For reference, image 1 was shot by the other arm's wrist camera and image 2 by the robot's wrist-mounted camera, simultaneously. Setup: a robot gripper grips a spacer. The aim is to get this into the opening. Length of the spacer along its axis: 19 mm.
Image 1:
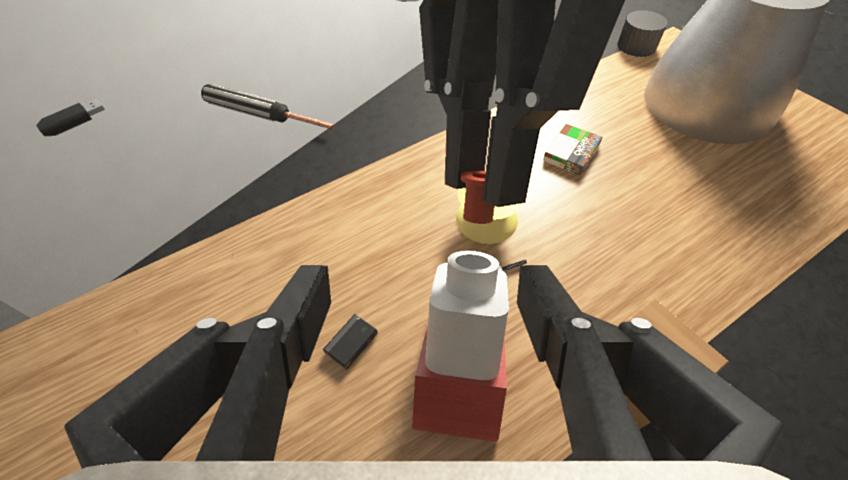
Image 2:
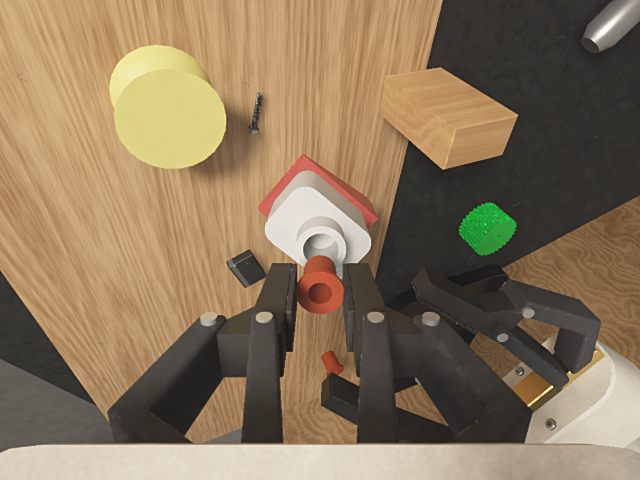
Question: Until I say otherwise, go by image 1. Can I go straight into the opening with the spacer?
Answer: Yes. It's lined up and straight, so guide it straight in.
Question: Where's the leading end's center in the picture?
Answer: [478, 218]
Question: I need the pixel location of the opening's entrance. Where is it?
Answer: [473, 261]
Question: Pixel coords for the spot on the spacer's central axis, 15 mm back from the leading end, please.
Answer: [481, 184]
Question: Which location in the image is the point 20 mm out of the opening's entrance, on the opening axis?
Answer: [477, 219]
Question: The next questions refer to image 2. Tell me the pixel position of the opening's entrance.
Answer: [320, 249]
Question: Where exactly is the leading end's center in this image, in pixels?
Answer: [320, 269]
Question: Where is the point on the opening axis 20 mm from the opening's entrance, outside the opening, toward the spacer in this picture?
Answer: [320, 270]
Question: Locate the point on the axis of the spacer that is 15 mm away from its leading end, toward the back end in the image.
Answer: [320, 288]
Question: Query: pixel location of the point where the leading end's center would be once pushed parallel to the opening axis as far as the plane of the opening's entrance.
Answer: [320, 249]
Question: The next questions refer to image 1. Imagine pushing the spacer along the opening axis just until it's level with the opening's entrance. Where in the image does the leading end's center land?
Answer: [473, 261]
